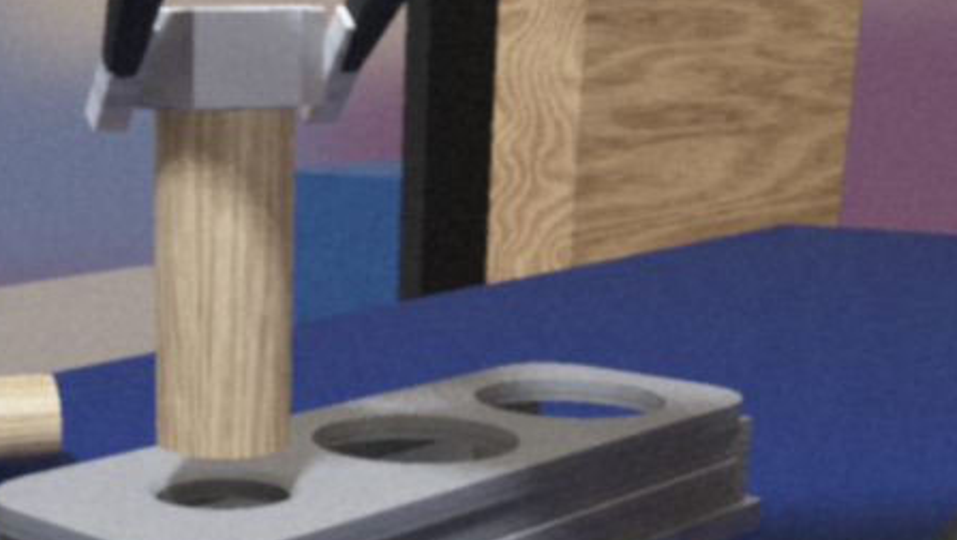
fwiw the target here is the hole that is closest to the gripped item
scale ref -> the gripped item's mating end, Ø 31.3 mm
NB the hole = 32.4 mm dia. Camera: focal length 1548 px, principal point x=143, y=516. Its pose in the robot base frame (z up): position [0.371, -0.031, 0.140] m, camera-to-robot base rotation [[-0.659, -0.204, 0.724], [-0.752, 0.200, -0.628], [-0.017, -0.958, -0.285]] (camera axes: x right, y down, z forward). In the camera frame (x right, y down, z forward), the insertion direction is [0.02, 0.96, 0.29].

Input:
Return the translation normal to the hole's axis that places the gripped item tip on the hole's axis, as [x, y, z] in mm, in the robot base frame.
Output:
[0.0, 0.0, 0.0]
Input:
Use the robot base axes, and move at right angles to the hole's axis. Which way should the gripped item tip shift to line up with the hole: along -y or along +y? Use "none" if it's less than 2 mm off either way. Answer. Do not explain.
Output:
none
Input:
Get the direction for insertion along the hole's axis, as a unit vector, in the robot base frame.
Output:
[0.00, 0.00, -1.00]
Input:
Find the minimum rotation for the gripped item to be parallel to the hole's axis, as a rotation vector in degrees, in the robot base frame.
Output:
[0, 1, 0]
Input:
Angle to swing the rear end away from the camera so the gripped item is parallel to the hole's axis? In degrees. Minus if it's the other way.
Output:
1
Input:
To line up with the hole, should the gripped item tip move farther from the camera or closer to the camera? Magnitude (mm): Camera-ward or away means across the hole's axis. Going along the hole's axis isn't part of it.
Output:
0.0 mm
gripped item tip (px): x=223, y=441
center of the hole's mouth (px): x=223, y=488
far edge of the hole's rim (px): x=223, y=470
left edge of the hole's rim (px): x=155, y=488
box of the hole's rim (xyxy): [155, 470, 291, 507]
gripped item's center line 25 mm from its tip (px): x=223, y=336
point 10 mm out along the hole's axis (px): x=223, y=447
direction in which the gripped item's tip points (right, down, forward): [0.01, 0.96, 0.30]
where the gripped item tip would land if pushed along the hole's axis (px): x=223, y=488
